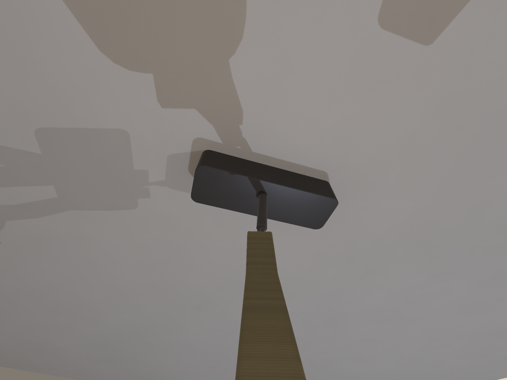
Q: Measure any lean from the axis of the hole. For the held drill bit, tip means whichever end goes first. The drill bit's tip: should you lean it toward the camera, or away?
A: toward

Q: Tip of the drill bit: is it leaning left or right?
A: Right.

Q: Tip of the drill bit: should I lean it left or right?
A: Left.

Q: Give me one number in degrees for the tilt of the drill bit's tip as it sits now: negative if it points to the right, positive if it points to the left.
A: -3°
